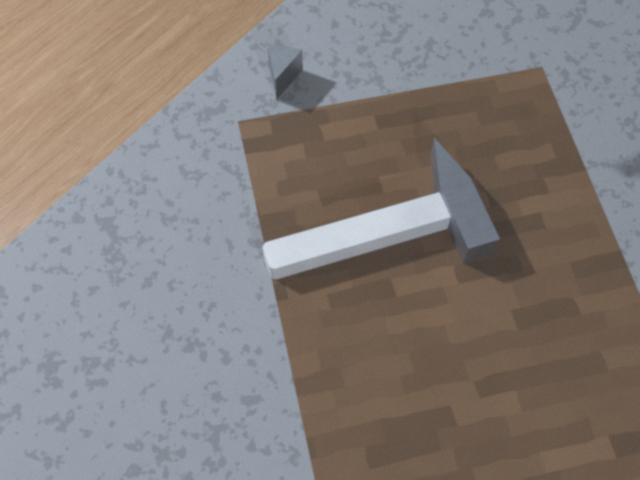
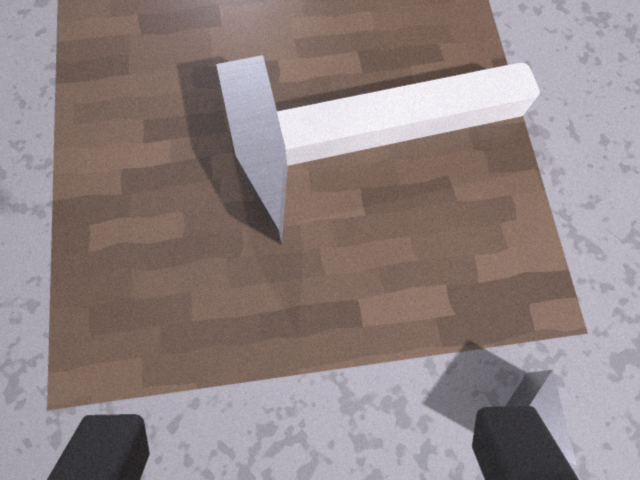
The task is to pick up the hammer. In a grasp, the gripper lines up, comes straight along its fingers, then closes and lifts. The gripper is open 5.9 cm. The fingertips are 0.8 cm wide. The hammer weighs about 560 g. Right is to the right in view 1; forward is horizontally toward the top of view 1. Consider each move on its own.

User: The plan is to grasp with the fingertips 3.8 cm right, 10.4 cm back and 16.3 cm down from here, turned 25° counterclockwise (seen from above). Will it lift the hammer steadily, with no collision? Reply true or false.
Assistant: false

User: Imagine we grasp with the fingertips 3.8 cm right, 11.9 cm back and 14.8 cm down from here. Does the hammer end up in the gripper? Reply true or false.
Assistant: false

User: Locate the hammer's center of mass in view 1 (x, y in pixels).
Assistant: (451, 210)

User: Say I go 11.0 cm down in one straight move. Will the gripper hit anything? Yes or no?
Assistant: No
